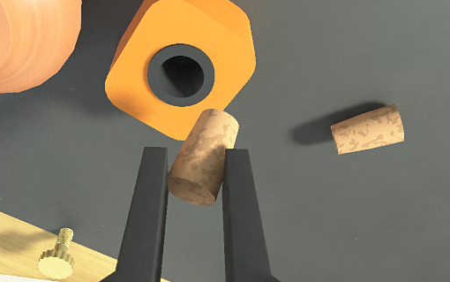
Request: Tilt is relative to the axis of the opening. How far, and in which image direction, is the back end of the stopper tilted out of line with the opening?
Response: 19° to the left
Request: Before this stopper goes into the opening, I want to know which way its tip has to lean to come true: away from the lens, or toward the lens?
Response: Away from the lens
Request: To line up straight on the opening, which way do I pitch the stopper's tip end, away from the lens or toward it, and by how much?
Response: Away from the lens, 24°
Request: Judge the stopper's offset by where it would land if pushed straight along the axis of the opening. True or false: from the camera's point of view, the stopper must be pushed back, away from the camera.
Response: False
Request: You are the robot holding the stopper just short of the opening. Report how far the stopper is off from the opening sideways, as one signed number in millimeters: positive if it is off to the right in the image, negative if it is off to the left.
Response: +14 mm
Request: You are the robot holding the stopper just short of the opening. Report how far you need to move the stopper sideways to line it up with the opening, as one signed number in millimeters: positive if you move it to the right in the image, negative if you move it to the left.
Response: -14 mm
